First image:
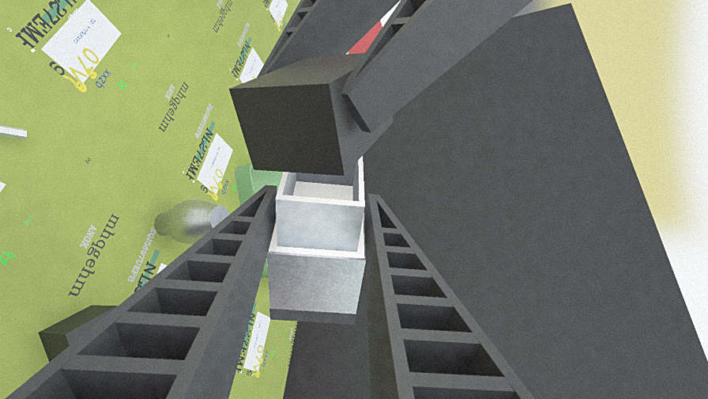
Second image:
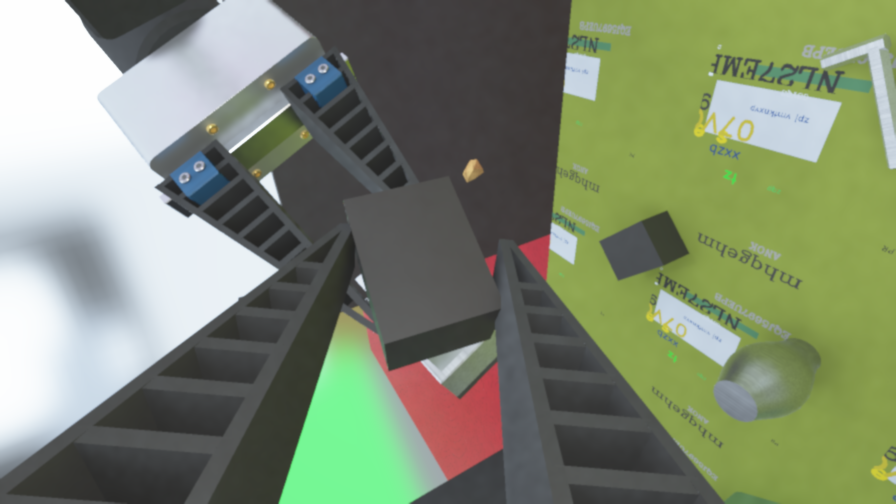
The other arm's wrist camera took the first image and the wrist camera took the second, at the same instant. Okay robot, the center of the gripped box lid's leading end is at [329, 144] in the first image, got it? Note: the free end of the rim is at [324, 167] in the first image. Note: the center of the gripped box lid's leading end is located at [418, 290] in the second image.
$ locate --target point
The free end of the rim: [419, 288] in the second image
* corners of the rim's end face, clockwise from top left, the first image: [293, 137], [362, 143], [364, 206], [275, 199]
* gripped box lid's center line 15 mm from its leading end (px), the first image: [322, 106]
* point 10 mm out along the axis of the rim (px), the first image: [326, 145]
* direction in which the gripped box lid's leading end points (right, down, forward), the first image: [0.14, 0.86, 0.49]
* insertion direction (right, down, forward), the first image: [-0.11, 0.79, 0.61]
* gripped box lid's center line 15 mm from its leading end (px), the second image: [419, 271]
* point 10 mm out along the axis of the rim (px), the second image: [412, 278]
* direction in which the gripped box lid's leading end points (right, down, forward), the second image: [-0.07, 0.49, 0.87]
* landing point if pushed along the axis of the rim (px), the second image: [424, 298]
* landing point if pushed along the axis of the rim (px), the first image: [328, 162]

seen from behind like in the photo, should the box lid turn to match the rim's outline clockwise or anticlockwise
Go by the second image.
anticlockwise

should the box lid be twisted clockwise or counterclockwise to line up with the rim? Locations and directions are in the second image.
counterclockwise

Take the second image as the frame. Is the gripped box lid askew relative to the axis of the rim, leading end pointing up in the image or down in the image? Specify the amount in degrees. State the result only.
4° down

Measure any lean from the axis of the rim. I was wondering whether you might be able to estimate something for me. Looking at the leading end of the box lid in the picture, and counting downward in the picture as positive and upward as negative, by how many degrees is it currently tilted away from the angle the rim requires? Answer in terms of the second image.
+4°

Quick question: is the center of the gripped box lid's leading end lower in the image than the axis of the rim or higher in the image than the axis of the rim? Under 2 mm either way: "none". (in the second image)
lower

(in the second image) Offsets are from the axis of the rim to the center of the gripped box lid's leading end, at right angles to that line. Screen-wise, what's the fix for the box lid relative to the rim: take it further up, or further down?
Take it further up on the screen.

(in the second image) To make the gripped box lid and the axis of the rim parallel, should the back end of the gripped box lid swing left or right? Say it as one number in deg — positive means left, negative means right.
16

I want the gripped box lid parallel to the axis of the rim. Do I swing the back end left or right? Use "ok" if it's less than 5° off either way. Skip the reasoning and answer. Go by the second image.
left

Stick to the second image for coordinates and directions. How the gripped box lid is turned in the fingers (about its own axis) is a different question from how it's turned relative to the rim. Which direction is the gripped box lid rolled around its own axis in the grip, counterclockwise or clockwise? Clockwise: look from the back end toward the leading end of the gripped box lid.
counterclockwise
